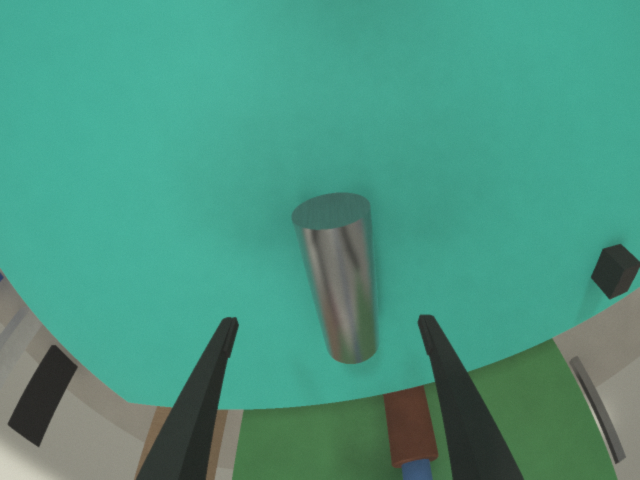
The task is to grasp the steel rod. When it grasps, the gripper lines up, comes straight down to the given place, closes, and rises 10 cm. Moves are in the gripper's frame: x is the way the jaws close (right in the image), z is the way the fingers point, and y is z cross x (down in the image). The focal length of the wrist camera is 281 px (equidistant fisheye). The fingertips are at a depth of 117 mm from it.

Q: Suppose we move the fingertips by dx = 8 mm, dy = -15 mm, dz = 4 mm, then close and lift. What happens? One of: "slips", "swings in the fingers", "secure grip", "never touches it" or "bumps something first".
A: never touches it

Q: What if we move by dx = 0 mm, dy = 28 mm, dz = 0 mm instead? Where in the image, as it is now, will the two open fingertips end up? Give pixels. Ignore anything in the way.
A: [250, 356] and [405, 354]

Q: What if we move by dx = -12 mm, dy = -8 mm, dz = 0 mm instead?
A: [208, 306] and [394, 306]

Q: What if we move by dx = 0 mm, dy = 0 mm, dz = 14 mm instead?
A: [244, 299] and [411, 296]

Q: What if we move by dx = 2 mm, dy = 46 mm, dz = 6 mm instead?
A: [261, 364] and [401, 362]
